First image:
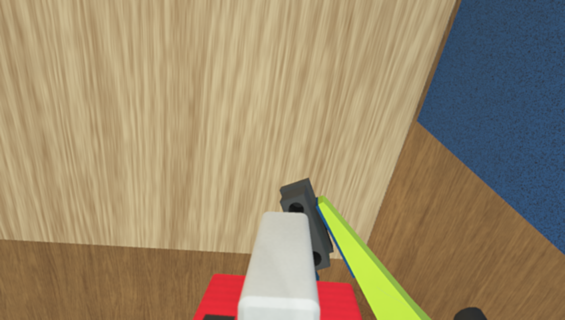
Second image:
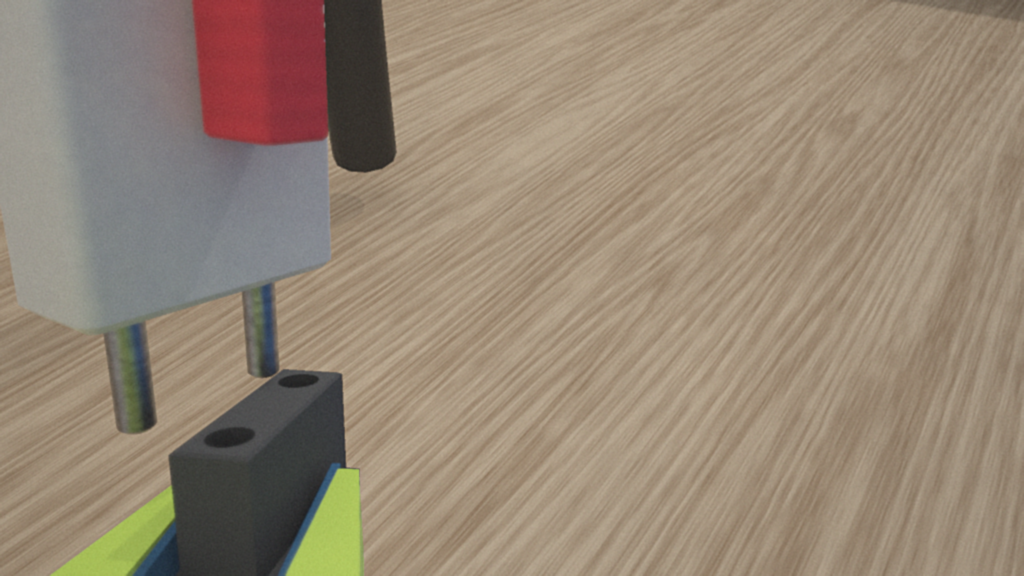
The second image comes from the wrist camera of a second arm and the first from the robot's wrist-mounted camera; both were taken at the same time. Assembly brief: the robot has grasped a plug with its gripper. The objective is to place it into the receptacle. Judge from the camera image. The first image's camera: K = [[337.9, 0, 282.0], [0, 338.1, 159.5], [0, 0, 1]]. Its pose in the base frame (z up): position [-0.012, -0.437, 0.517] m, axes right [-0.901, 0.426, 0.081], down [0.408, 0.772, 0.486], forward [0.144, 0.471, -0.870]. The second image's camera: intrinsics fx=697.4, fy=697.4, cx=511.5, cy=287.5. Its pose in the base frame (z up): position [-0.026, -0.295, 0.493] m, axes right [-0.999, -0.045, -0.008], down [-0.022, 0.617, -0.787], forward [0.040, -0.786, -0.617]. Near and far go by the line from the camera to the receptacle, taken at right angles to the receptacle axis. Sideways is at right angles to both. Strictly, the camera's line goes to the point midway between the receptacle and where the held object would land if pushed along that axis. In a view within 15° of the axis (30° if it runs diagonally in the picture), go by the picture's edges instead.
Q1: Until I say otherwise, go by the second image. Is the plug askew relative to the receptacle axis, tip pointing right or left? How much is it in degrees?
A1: 0 deg
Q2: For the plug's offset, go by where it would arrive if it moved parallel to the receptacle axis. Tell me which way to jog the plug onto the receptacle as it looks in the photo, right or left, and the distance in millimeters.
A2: Right, 7.4 millimeters
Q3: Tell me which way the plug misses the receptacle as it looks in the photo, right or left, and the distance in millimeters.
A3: Left, 7.4 millimeters
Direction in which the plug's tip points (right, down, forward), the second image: [-0.05, 0.95, 0.31]
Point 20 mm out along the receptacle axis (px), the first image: [302, 256]
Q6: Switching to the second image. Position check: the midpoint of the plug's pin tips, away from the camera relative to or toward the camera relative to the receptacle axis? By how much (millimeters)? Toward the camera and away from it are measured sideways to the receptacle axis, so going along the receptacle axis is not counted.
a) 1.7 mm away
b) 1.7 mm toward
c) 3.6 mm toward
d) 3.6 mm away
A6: d
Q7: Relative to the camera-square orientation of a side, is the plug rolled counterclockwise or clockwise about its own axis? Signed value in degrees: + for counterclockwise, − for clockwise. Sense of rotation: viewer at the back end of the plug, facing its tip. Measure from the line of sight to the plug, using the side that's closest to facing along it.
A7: 35
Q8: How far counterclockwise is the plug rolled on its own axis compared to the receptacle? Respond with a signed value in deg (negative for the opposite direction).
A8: -23
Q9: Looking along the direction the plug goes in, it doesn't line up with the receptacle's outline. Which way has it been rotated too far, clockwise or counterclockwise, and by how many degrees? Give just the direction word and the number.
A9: clockwise 23
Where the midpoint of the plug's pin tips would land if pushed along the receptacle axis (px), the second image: [206, 403]
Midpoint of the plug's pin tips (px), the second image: [206, 398]
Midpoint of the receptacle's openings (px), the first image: [305, 234]
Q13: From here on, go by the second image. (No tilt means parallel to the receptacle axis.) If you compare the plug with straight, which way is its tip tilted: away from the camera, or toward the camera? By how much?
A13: Away from the camera, 6 degrees
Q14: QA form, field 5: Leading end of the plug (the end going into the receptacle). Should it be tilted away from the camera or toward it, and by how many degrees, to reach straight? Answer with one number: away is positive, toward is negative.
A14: -6°
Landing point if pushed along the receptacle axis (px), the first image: [284, 242]
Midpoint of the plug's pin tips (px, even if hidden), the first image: [284, 243]
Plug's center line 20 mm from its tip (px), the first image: [282, 271]
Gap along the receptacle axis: 0.8 mm
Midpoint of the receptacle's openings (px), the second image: [267, 406]
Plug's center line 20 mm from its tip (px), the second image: [192, 251]
